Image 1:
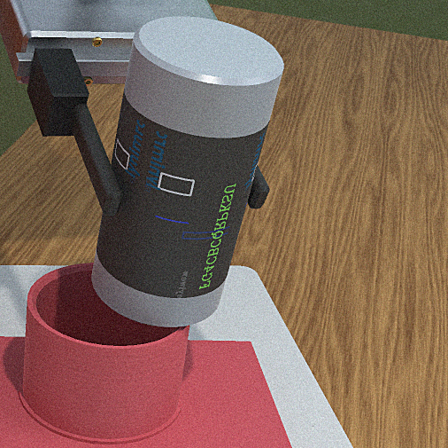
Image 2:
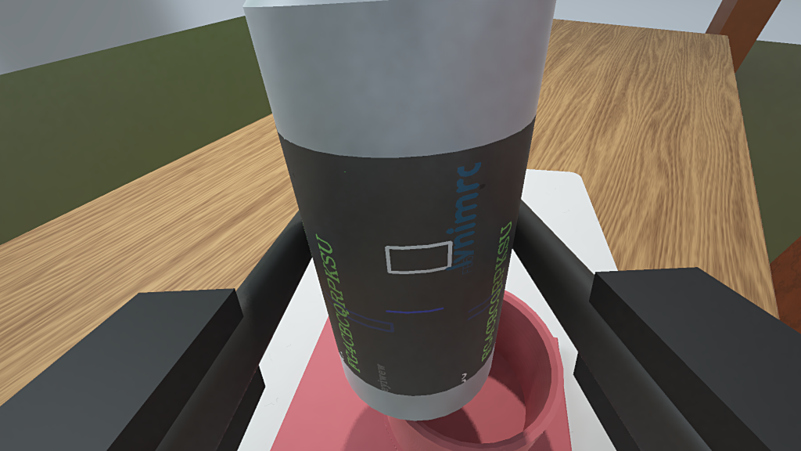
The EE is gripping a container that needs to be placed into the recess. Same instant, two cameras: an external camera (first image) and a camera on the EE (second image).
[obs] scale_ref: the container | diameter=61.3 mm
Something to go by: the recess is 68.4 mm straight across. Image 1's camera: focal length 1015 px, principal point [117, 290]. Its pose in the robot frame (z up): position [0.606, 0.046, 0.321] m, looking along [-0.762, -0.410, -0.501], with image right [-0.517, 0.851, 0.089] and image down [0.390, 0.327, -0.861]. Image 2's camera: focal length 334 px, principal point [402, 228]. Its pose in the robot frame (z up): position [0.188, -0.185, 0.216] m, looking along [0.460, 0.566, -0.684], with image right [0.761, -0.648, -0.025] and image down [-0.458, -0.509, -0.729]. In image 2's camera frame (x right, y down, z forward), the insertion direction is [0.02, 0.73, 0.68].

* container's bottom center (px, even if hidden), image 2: [416, 345]
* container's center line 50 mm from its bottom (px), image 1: [175, 198]
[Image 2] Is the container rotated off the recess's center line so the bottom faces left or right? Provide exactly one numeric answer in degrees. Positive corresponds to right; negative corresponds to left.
3
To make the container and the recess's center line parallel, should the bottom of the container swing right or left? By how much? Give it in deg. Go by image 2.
left, 3 degrees
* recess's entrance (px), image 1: [109, 302]
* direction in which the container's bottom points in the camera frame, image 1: [-0.16, 0.79, 0.59]
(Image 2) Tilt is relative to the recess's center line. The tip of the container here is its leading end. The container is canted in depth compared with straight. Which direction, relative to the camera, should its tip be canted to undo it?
Away from the camera
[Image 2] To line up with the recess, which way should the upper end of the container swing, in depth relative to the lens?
Toward the lens
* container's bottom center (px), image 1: [155, 288]
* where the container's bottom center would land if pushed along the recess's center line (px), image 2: [416, 351]
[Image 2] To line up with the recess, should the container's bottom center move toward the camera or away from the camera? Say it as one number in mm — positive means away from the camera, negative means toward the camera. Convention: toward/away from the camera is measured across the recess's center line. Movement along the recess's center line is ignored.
4.8
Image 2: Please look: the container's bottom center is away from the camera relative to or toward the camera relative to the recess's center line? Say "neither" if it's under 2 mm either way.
toward
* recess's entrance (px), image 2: [468, 349]
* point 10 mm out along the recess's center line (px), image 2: [470, 338]
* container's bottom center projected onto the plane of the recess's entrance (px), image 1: [154, 298]
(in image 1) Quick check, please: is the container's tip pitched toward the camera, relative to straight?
No
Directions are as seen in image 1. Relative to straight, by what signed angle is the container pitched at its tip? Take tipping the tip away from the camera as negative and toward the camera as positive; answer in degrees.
-6°
